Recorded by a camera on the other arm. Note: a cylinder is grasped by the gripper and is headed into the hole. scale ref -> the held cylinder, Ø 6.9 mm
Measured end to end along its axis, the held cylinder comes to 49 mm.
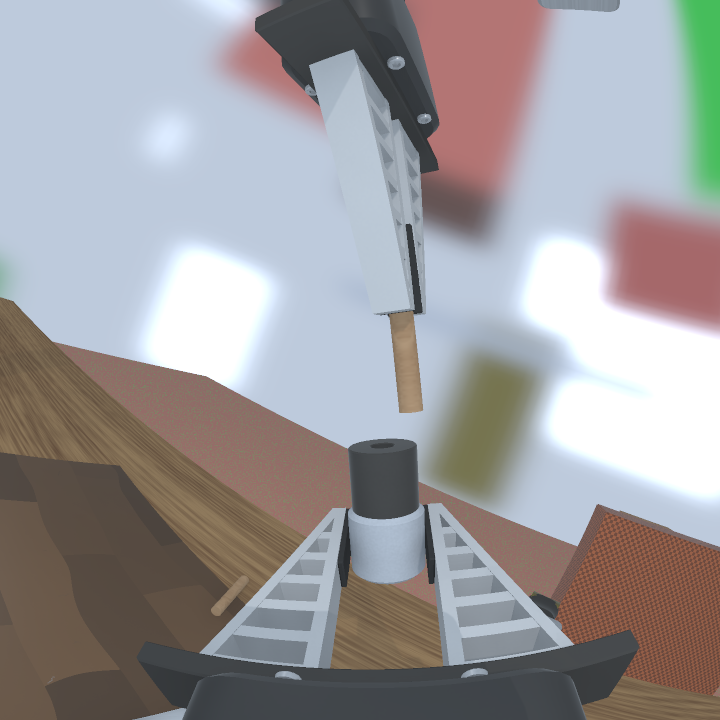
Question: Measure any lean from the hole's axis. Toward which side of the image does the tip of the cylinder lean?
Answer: Right
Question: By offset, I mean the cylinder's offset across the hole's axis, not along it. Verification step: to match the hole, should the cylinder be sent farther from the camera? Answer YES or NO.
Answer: YES
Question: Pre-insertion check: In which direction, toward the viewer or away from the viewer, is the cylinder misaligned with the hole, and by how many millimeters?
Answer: Toward the viewer, 5 mm
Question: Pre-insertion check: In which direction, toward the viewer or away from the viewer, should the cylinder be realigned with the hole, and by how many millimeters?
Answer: Away from the viewer, 5 mm
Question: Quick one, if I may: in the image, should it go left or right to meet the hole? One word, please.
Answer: left
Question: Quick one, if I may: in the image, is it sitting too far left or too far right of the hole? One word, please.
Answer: right
